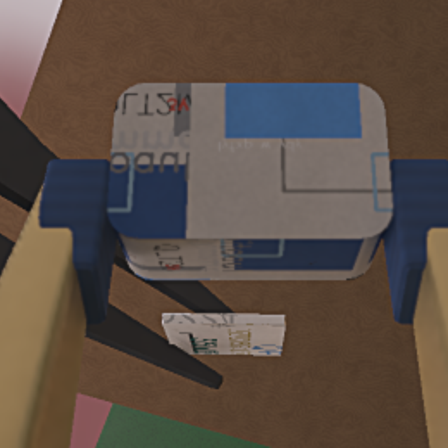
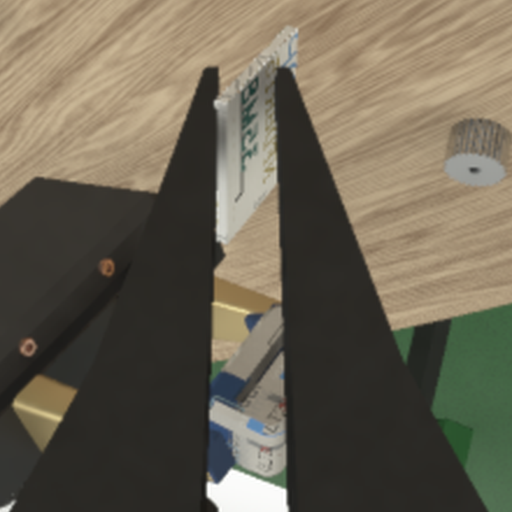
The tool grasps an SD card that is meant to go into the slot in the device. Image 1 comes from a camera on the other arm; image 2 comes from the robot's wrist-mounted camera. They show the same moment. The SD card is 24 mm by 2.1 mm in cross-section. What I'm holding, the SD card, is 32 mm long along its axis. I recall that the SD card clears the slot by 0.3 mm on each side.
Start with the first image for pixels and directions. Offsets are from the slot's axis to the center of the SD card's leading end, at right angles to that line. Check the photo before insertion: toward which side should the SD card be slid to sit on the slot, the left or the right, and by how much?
The right, 4.2 mm

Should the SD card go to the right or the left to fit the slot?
It should go to the right.

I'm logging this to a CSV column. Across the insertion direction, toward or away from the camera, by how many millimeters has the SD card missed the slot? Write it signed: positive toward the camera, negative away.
1.1
